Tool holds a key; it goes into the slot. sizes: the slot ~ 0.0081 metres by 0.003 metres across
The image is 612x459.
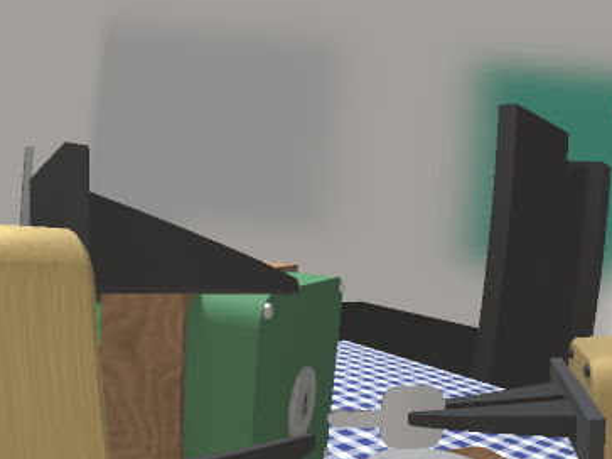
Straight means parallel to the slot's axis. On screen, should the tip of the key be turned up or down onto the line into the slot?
up
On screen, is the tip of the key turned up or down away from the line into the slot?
down
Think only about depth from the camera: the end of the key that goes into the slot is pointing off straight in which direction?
Toward the camera
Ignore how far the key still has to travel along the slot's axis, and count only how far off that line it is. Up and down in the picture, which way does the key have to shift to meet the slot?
Up
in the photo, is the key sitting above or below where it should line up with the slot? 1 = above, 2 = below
2
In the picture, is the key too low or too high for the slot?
It's too low in the picture.
